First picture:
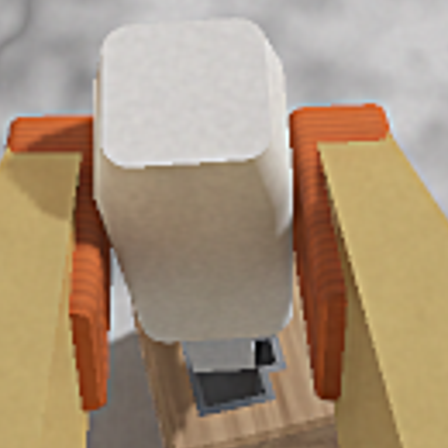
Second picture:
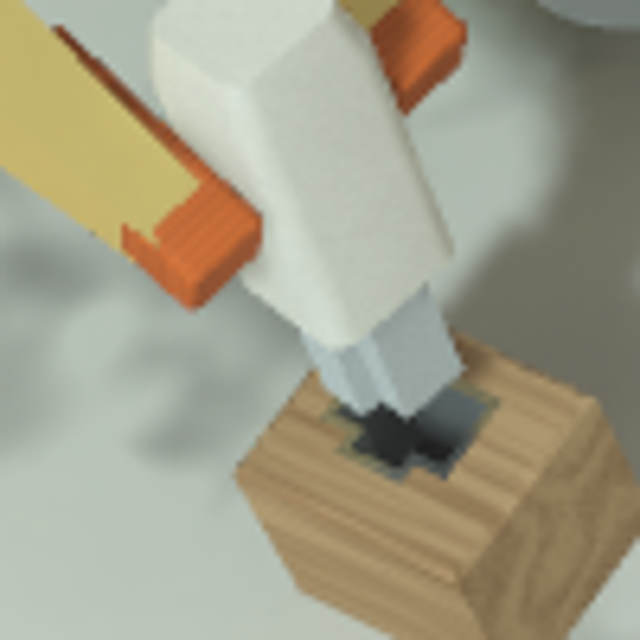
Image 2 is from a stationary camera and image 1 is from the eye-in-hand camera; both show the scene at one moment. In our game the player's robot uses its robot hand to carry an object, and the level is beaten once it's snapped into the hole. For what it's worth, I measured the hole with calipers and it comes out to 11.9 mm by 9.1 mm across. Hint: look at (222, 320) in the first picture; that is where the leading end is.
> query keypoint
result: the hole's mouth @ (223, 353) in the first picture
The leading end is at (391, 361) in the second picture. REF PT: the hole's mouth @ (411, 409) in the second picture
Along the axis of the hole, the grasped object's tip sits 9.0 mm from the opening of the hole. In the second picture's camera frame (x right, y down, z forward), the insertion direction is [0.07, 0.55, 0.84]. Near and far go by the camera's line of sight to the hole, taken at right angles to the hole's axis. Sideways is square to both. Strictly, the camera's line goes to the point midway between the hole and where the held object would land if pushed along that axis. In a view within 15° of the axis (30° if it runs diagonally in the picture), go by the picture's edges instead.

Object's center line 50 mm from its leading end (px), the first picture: (185, 97)
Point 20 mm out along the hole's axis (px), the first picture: (225, 289)
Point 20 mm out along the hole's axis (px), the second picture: (350, 295)
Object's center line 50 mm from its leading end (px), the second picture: (244, 21)
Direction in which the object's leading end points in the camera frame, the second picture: [0.05, 0.60, 0.80]
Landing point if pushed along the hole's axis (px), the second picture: (418, 412)
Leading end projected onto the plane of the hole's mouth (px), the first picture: (221, 347)
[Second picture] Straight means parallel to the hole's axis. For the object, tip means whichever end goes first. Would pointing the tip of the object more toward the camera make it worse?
Yes
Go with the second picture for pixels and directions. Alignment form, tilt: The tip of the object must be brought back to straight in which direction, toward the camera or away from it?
The tip must be brought back 3° away from the camera.
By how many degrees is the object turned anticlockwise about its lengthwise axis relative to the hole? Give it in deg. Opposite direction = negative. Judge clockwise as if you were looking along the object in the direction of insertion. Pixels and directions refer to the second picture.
-11
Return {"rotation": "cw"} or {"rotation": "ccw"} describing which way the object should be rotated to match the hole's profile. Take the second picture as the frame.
{"rotation": "ccw"}
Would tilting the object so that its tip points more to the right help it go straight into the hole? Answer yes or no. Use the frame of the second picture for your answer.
yes
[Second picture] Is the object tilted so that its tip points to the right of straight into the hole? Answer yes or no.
no
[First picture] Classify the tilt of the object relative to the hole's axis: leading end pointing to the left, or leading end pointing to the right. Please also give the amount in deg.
Right, 3°
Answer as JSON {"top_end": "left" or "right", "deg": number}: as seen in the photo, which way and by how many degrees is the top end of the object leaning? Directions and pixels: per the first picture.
{"top_end": "left", "deg": 3}
